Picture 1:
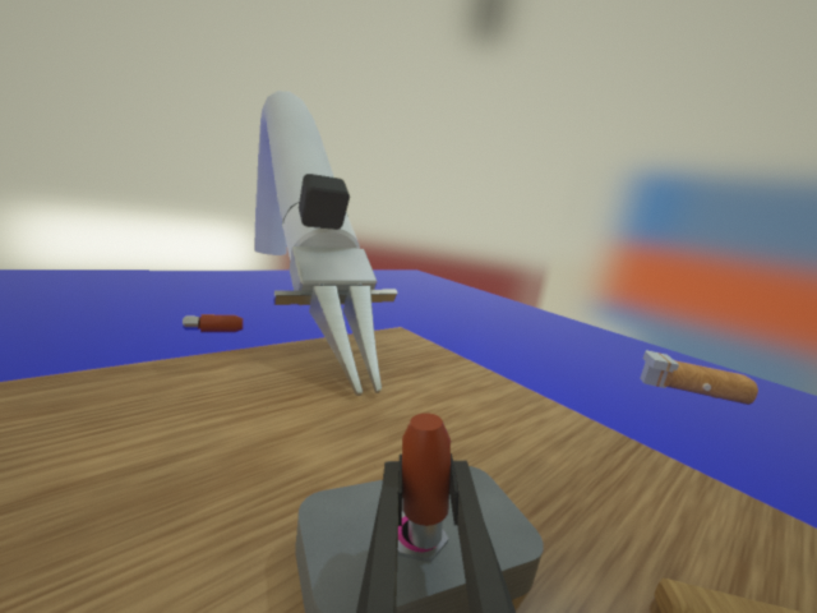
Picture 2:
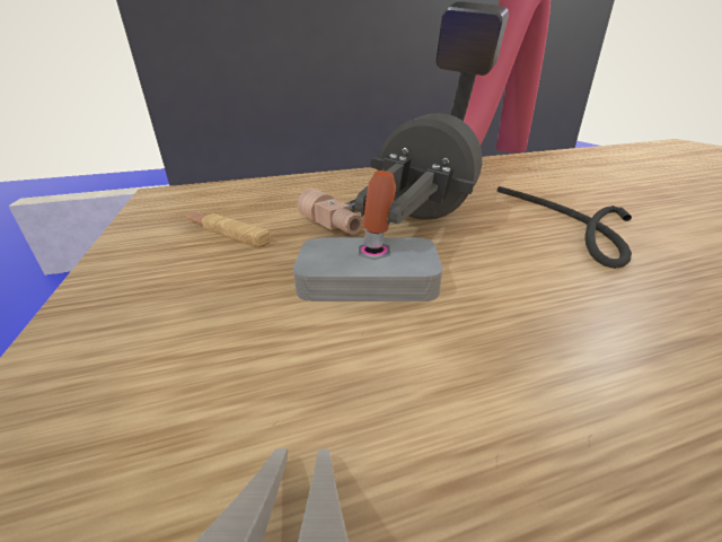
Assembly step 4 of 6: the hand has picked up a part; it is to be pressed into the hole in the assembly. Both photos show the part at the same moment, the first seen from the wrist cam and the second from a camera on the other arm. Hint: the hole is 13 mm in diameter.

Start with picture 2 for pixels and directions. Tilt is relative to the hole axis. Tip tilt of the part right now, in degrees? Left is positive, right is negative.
+8°
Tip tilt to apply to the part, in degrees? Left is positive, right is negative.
-8°
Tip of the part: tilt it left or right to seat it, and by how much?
Right by 8°
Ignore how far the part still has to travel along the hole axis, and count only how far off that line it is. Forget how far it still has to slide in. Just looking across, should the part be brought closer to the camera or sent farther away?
closer
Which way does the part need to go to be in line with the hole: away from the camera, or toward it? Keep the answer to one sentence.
It needs to go toward the camera.
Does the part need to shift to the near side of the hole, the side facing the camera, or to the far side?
near
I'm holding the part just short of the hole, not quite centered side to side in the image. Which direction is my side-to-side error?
Leftward.
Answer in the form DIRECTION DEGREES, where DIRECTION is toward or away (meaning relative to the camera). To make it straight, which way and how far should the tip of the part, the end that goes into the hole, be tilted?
toward 3
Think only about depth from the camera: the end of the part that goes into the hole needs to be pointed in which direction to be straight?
Toward the camera
